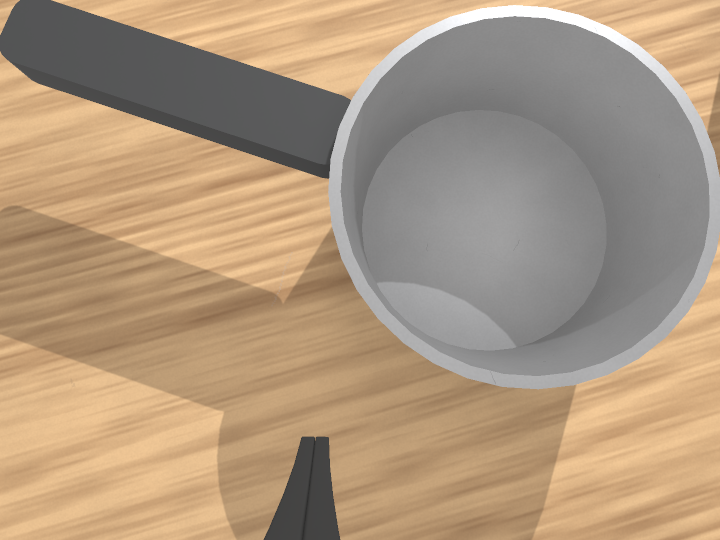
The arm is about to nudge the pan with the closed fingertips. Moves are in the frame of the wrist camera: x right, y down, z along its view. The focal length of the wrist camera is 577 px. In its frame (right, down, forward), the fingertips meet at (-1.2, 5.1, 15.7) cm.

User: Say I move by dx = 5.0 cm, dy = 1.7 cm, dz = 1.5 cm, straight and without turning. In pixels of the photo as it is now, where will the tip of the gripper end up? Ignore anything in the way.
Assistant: (488, 497)

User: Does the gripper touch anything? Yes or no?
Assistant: No
